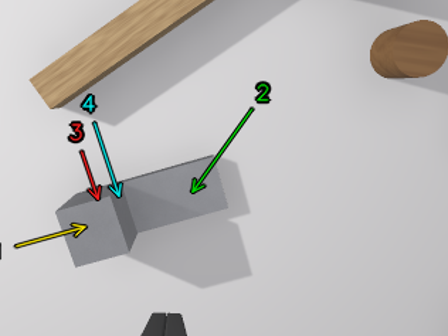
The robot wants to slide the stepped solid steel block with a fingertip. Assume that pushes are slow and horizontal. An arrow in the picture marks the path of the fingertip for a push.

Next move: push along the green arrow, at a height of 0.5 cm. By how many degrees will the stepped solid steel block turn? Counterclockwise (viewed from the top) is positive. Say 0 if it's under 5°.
-13
